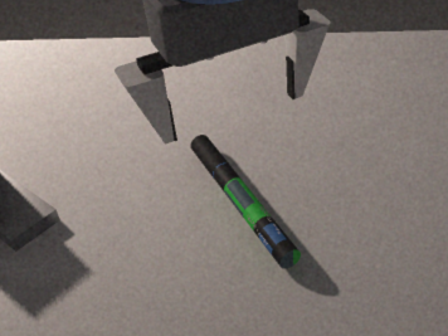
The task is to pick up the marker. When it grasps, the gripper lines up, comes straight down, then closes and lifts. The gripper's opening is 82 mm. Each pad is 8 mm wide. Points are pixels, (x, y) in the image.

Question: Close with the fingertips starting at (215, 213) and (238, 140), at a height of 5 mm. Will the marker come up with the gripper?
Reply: Yes.
